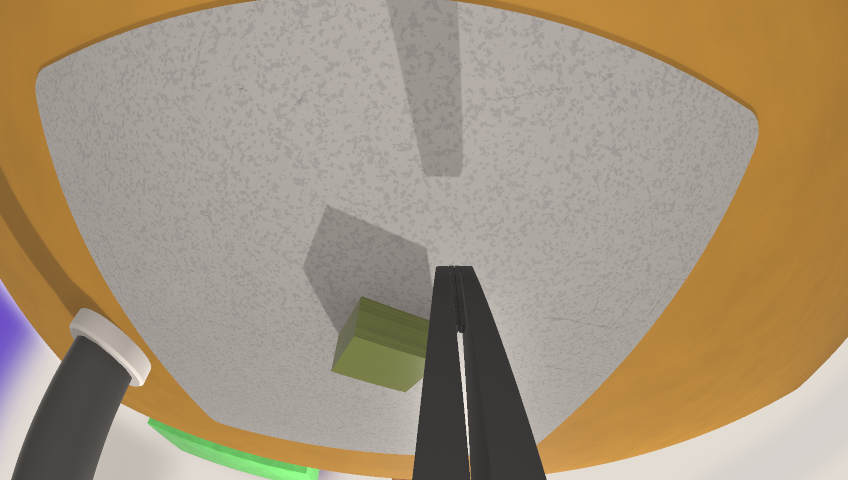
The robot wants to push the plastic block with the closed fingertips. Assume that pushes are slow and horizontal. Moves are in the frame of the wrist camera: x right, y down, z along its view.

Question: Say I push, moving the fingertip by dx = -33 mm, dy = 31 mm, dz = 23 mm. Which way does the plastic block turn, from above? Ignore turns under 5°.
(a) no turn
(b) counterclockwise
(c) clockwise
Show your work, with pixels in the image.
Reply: The push goes from (453, 270) to (371, 335).
In the image, it goes mostly left.
The center of mass is at (384, 348). Projected to the push's height, it's at (384, 353).
The push's line passes above the center of mass.
Pushing left, above the center of mass, turns it counterclockwise.
Answer: b

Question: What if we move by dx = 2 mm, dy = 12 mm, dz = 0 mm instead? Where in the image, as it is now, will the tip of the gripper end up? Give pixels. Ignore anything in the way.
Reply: (458, 305)

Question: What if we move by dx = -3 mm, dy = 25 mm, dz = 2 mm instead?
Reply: (443, 338)
